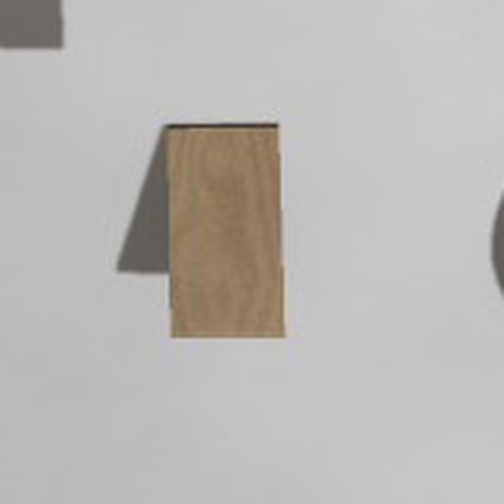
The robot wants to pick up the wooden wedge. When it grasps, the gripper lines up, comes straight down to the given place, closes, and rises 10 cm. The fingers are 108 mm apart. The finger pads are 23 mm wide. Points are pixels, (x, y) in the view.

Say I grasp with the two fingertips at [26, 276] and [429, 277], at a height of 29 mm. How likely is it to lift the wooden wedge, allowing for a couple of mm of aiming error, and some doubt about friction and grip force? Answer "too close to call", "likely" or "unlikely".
too close to call
